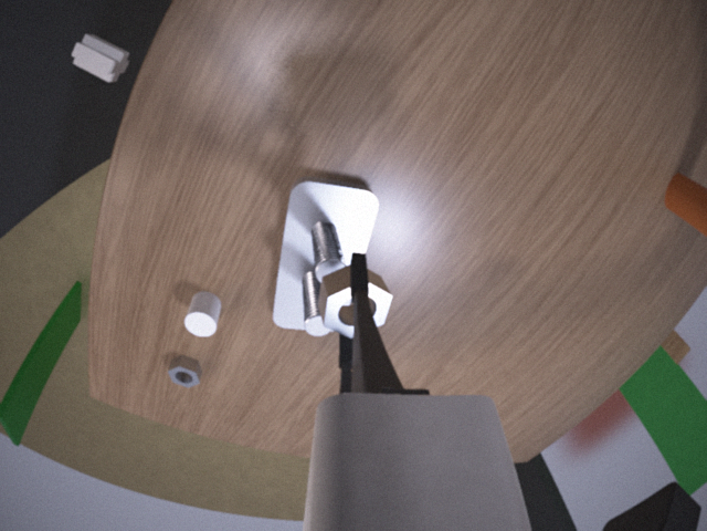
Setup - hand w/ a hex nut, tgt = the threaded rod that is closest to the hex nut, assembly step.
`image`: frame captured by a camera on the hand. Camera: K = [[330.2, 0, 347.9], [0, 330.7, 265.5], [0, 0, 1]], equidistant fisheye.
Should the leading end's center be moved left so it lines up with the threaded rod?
Yes

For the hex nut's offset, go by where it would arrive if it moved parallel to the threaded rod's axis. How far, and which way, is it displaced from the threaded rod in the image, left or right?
7.7 mm right

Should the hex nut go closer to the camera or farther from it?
Farther

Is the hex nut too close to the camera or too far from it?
Too close
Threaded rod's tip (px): (331, 273)
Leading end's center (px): (349, 290)
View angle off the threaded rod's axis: 35°
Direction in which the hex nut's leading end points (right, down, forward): [-0.24, -0.55, 0.80]
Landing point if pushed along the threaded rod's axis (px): (343, 264)
